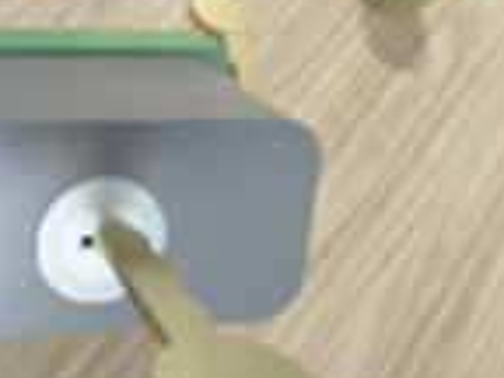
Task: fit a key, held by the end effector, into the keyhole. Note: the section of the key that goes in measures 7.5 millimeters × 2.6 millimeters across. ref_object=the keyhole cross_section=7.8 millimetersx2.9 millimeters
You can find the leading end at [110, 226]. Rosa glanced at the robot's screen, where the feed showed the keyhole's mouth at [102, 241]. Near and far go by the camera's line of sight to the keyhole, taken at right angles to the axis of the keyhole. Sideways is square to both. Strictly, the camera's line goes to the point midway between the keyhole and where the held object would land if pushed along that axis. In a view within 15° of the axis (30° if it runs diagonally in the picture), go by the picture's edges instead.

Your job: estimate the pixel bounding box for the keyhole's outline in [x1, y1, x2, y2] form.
[77, 232, 126, 251]

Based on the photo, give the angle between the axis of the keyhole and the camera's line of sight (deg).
32 deg

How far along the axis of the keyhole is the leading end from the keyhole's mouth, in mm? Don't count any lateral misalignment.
2.0 mm

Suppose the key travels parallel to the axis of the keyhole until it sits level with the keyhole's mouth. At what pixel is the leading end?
[106, 220]

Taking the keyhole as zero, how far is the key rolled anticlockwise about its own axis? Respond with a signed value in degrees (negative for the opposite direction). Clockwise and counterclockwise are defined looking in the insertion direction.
0

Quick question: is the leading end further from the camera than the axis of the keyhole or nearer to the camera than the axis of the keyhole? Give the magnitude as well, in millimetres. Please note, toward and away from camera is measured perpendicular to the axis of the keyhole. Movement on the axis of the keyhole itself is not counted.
nearer, 2.6 mm

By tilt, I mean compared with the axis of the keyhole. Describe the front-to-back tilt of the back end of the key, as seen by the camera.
Leaning away from the camera

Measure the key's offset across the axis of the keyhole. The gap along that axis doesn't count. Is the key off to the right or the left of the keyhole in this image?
The right

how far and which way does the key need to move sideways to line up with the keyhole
2.5 mm left
